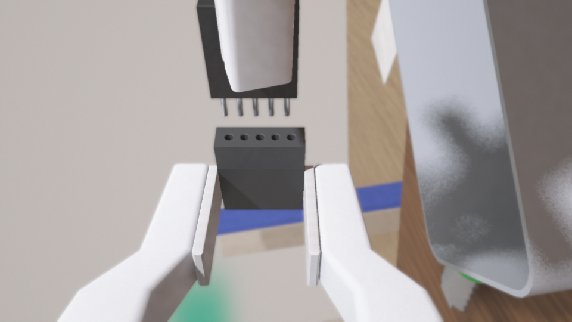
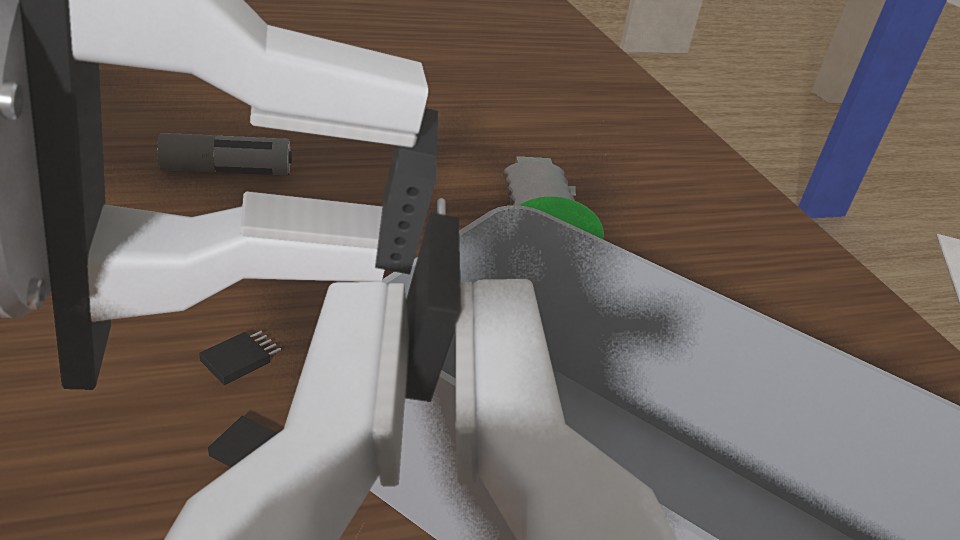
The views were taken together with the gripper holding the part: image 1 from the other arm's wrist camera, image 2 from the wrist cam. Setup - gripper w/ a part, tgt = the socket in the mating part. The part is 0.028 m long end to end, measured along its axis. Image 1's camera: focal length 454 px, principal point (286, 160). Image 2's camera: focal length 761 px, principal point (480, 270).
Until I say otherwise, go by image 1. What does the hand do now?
Shift the part 0.6 mm right and 4.7 mm toward the camera. Then guide it straight in.

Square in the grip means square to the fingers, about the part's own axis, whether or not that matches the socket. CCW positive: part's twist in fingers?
-15°

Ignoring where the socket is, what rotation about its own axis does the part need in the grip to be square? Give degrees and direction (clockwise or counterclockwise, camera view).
15° counterclockwise
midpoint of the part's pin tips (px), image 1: (255, 114)
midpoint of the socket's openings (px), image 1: (260, 136)
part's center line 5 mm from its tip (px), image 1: (254, 97)
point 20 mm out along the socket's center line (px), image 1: (255, 63)
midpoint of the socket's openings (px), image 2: (404, 226)
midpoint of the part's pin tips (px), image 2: (431, 235)
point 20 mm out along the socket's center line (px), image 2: (397, 305)
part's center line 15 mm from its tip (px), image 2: (430, 295)
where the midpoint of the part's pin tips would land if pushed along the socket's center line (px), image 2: (432, 226)
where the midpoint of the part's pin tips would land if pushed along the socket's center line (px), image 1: (256, 122)
